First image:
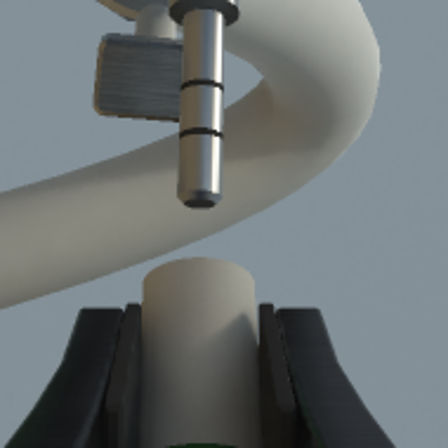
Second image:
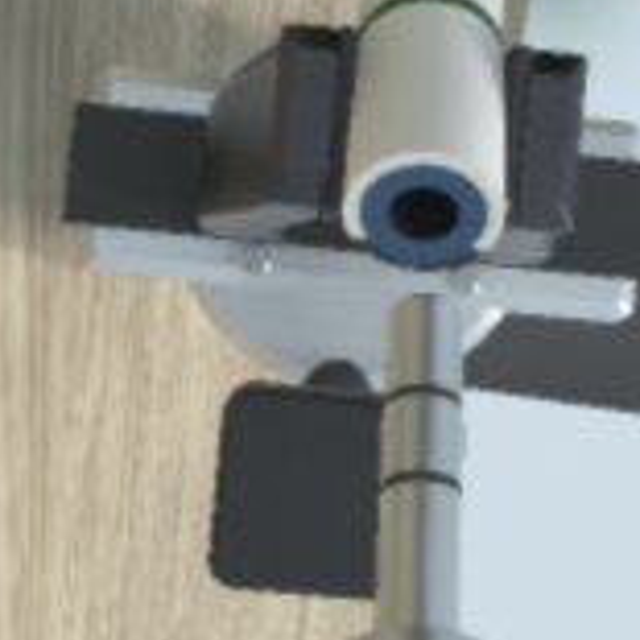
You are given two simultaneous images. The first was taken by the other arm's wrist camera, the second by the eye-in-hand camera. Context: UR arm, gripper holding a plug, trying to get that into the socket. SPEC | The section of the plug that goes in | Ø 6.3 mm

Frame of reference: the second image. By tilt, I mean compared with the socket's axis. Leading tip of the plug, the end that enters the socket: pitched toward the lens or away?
Toward the lens
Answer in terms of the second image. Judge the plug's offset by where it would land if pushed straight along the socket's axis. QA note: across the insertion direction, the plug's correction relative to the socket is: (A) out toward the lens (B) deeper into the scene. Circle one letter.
B
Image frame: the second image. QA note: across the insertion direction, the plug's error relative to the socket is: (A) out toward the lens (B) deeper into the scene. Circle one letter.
A
